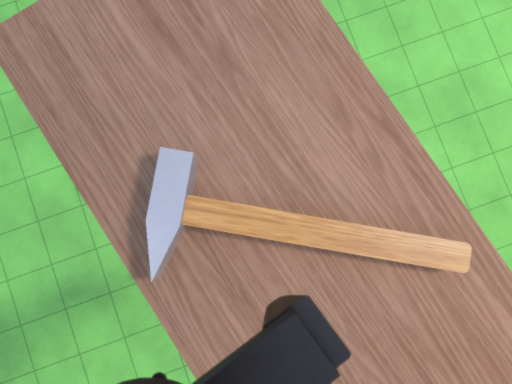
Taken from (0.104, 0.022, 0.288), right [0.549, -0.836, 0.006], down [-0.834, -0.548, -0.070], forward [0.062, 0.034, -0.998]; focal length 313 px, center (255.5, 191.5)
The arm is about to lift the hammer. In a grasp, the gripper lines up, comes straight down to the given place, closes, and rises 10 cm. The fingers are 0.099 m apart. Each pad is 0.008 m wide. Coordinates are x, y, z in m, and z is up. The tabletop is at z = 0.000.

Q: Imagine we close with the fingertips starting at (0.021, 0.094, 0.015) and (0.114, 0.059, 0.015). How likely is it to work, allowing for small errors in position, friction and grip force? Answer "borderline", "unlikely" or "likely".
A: unlikely
